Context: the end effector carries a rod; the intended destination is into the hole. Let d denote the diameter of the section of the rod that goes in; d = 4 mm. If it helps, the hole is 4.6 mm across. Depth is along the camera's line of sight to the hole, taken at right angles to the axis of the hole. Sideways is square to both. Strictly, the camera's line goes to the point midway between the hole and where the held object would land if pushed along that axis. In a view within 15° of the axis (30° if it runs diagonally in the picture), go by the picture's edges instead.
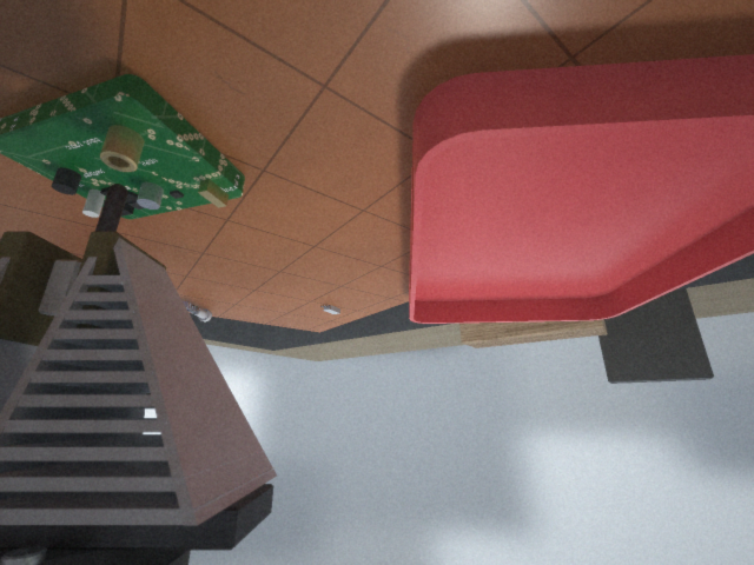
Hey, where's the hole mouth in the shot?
(118, 163)
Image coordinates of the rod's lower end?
(120, 184)
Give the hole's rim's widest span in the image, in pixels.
23
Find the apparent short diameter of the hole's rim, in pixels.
9
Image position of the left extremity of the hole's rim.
(107, 159)
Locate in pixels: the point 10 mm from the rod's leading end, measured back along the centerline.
(108, 221)
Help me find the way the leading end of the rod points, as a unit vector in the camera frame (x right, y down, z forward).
[0.13, -0.97, 0.22]
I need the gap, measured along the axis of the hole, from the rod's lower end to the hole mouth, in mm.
4.7
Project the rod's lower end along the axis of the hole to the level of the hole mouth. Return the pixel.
(125, 169)
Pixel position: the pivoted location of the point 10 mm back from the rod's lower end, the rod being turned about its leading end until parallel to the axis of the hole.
(110, 219)
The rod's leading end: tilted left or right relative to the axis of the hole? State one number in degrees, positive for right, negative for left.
0.7
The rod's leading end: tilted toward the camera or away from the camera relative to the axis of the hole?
Toward
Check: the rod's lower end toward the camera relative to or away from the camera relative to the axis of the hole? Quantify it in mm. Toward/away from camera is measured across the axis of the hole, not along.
1.7 mm away
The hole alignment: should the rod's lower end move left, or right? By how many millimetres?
1.6 mm left
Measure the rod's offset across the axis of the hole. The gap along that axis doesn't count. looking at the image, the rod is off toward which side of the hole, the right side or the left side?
the right side
